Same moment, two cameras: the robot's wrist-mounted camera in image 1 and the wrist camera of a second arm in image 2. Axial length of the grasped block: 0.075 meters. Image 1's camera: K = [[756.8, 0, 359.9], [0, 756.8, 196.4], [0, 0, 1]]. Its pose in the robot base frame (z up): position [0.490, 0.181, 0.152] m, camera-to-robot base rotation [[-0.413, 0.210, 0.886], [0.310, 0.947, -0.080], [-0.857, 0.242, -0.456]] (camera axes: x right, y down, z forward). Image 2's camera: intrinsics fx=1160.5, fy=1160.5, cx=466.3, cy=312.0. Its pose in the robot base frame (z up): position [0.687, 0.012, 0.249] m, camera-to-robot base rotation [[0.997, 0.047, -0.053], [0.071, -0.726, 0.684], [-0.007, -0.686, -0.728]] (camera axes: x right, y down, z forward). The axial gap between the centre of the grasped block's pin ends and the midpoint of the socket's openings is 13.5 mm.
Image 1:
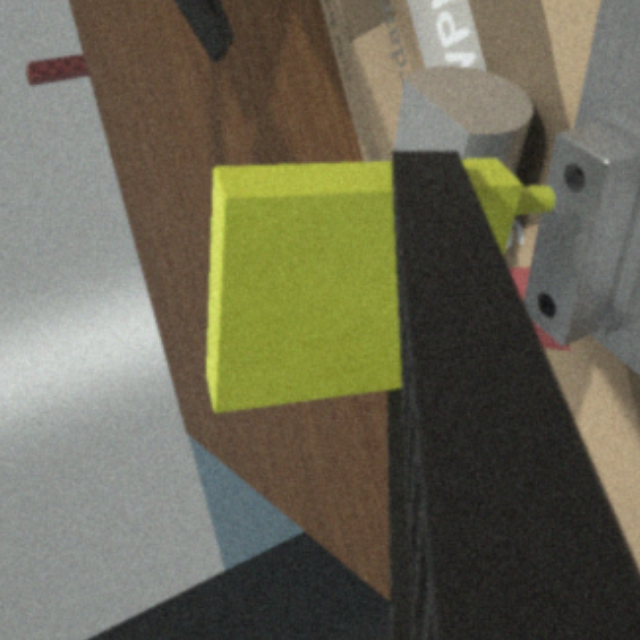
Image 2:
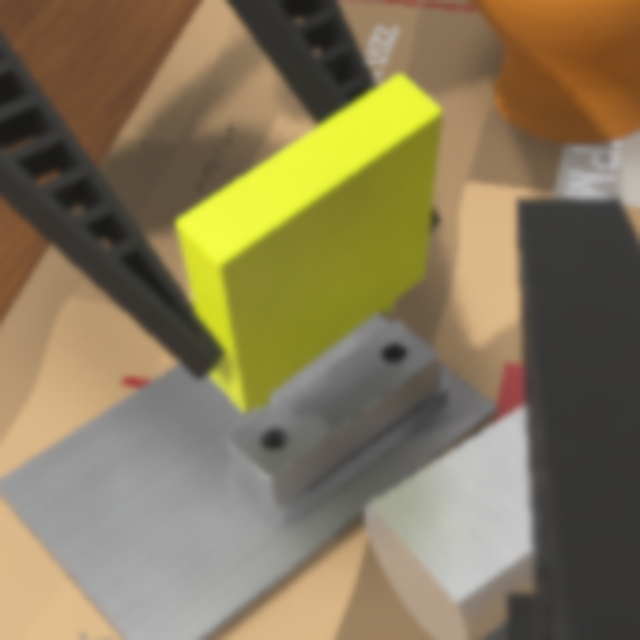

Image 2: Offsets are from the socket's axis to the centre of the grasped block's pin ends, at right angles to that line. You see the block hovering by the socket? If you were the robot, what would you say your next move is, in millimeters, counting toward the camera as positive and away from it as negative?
+3.3 mm
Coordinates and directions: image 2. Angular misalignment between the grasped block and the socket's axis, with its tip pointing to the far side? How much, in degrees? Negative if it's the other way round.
14
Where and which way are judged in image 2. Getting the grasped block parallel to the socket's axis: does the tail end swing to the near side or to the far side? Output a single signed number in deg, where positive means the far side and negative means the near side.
14
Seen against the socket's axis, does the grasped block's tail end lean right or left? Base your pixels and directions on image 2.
Right
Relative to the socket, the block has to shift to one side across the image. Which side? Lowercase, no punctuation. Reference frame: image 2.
right
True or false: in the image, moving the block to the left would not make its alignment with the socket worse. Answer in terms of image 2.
False
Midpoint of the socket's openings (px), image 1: (559, 245)
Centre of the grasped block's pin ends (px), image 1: (529, 269)
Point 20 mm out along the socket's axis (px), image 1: (498, 267)
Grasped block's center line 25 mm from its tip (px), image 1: (433, 277)
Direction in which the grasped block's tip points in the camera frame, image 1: [0.95, -0.04, 0.32]
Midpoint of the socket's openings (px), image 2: (336, 394)
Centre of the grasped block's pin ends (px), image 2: (322, 350)
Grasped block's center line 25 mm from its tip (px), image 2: (320, 298)
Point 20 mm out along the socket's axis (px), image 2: (328, 341)
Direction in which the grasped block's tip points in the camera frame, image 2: [-0.09, 0.49, 0.86]
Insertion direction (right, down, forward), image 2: [0.01, 0.69, 0.73]
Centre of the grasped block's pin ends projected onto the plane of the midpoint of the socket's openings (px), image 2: (327, 385)
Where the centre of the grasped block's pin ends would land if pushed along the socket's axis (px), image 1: (570, 253)
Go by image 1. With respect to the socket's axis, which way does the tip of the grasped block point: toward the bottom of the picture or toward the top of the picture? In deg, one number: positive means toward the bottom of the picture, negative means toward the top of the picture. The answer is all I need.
14
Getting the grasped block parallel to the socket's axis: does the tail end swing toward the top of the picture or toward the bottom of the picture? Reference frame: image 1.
Down
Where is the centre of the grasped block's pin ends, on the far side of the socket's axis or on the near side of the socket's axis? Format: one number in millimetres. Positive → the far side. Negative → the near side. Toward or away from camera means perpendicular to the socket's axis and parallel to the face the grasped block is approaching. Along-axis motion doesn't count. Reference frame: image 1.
-2.4
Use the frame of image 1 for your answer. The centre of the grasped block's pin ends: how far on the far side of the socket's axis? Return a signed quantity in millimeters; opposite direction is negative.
-2.4
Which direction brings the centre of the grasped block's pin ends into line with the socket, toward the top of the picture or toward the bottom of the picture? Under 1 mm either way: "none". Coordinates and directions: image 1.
Up
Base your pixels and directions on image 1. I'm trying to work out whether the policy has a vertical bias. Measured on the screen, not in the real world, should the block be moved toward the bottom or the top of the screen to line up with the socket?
Top
